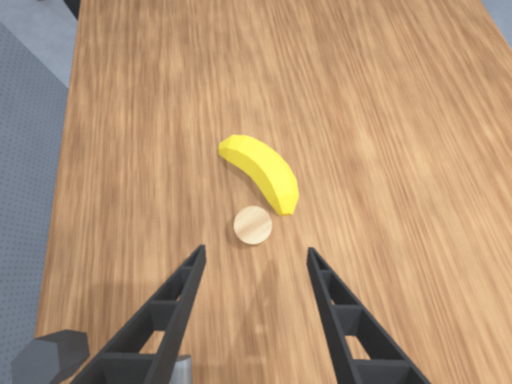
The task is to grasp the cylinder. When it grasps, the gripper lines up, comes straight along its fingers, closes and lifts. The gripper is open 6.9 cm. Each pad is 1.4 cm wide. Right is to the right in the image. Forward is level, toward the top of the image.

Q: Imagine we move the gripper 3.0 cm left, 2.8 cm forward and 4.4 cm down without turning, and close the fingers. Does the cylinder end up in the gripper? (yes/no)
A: no

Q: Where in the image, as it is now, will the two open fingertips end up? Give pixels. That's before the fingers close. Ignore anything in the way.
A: [184, 224] and [261, 226]

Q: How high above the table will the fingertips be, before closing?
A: 1.2 cm

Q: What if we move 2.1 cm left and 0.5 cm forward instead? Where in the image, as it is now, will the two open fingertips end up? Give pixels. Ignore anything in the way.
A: [176, 245] and [276, 247]

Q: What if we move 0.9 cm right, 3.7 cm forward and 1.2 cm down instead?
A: [224, 205] and [312, 207]

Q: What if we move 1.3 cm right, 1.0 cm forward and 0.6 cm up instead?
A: [224, 236] and [327, 239]

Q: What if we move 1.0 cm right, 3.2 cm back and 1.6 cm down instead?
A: [221, 301] and [320, 303]

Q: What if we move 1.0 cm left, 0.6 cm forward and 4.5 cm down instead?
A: [205, 249] and [284, 251]

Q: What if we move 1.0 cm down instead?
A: [208, 254] and [304, 256]

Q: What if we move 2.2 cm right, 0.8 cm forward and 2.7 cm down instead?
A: [240, 246] and [326, 248]
